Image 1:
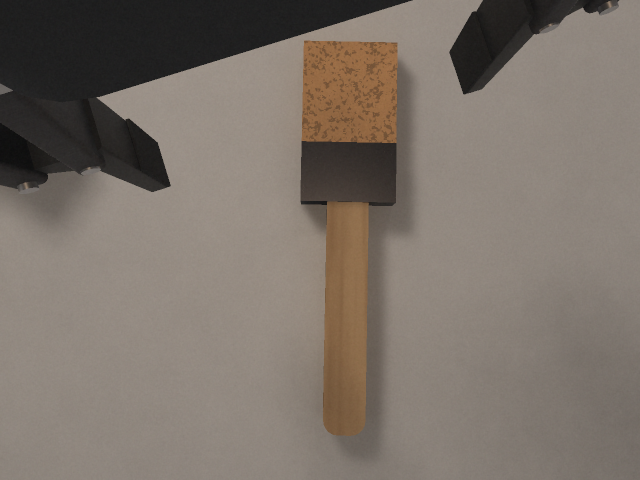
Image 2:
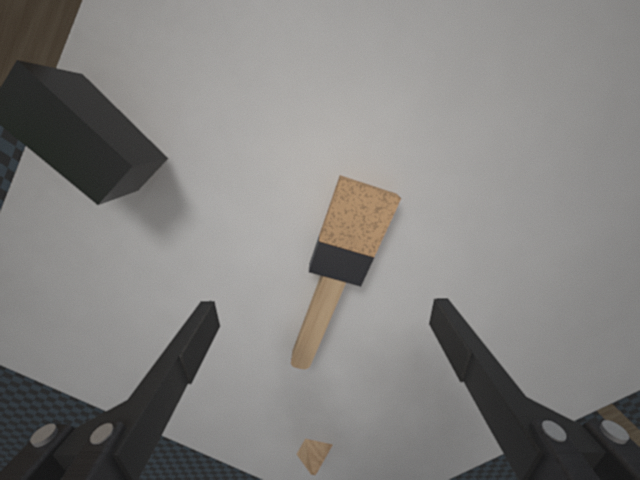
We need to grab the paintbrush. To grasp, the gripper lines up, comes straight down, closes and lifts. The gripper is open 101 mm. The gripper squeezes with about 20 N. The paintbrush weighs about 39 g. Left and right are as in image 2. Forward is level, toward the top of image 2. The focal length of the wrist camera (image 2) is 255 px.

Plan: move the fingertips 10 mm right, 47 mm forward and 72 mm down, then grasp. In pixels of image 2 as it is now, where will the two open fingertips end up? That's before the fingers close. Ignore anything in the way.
(262, 182) and (416, 180)

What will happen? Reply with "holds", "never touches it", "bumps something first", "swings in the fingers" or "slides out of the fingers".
slides out of the fingers
